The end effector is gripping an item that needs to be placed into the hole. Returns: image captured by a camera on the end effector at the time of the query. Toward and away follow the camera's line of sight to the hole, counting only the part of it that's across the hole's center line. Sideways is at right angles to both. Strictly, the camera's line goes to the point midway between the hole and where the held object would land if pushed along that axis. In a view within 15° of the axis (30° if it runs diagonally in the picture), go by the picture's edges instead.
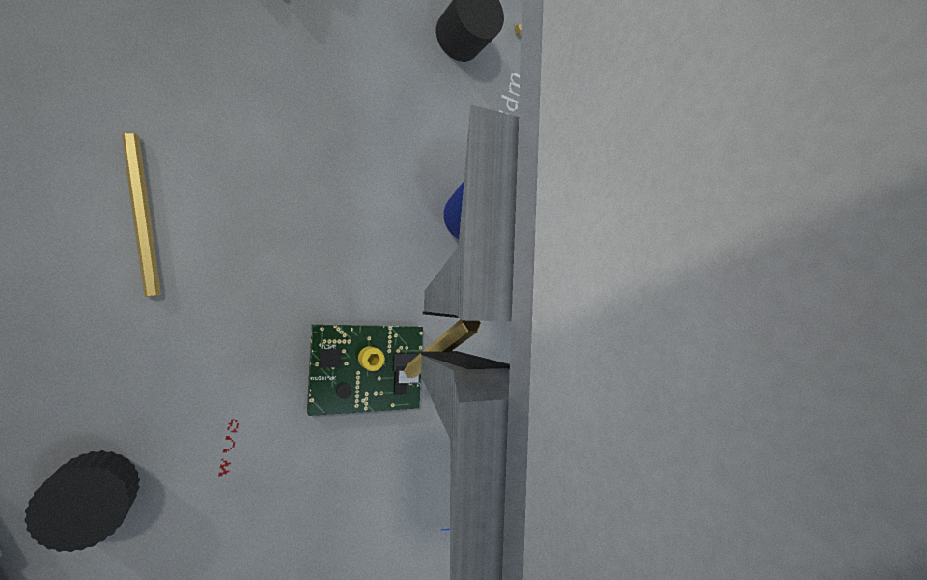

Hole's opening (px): [373, 359]
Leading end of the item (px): [410, 371]
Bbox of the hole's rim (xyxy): [367, 353, 380, 365]
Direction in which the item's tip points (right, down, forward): [-0.36, 0.36, 0.86]
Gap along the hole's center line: 28.0 mm
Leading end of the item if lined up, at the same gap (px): [399, 371]
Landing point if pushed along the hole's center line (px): [383, 359]
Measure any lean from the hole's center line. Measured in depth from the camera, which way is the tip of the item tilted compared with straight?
Away from the camera
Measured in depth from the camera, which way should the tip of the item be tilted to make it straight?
Toward the camera
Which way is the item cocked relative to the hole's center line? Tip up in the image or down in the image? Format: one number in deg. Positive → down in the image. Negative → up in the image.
16
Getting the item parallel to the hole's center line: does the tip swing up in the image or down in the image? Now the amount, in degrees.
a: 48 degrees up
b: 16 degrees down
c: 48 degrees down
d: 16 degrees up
d
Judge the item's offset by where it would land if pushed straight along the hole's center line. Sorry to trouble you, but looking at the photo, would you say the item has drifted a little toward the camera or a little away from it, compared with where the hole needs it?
away
